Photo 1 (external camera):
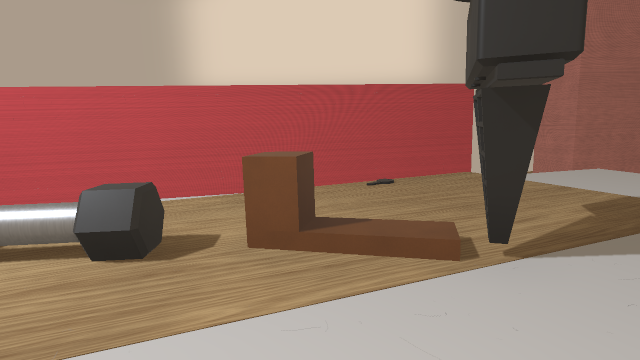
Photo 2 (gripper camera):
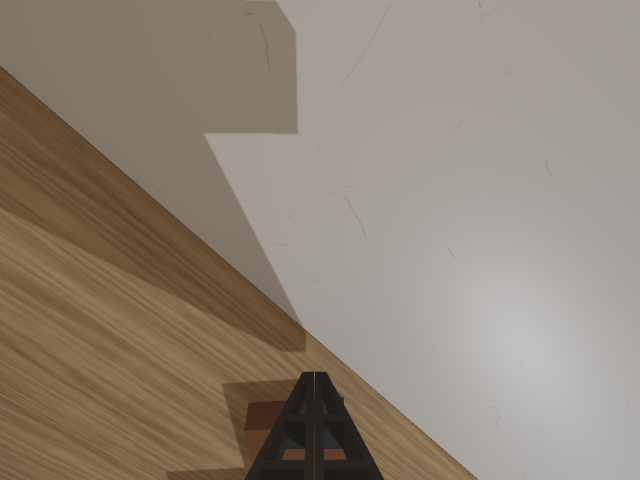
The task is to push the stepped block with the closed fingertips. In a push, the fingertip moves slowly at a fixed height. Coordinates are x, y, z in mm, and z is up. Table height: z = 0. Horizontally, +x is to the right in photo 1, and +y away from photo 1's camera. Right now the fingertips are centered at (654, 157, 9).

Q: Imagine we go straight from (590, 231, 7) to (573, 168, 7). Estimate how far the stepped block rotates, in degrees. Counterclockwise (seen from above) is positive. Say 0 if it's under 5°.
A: -45
